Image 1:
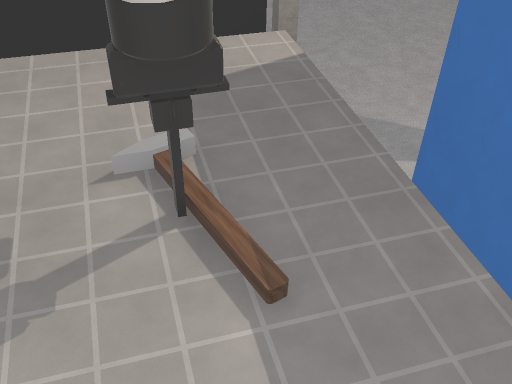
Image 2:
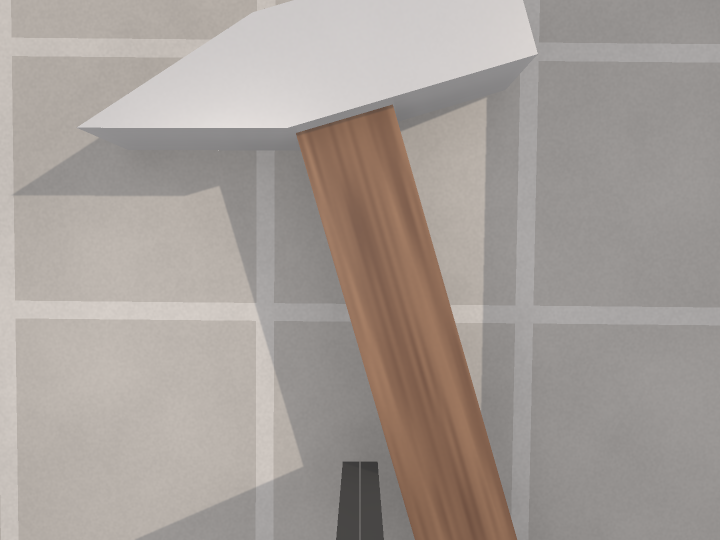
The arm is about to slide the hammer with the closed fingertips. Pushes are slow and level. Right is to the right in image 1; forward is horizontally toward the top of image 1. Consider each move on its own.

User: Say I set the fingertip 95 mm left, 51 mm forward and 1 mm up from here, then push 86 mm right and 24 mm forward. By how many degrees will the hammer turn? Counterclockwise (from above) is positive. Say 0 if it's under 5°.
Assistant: 0

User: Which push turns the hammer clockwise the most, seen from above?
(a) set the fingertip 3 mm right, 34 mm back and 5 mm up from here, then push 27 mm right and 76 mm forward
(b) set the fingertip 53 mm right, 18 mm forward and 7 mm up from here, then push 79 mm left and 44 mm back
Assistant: (b)

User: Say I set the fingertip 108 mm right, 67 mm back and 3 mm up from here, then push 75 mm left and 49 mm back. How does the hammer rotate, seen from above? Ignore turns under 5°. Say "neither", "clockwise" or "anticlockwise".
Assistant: clockwise

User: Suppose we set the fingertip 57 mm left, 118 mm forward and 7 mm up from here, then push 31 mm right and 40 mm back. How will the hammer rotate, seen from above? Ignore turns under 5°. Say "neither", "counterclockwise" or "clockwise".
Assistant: neither

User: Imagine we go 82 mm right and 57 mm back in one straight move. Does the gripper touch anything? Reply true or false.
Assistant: true

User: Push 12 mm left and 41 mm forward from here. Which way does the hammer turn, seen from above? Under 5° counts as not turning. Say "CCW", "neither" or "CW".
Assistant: CCW

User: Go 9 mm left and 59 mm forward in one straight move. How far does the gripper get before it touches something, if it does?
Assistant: About 9 mm

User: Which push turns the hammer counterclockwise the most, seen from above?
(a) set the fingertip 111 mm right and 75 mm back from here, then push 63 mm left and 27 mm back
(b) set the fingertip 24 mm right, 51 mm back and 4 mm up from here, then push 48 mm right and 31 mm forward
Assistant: (b)

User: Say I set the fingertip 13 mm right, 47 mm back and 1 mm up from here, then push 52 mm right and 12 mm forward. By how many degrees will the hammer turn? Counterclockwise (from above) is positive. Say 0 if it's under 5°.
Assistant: 13

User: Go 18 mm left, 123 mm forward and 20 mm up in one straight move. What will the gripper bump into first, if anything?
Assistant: The hammer
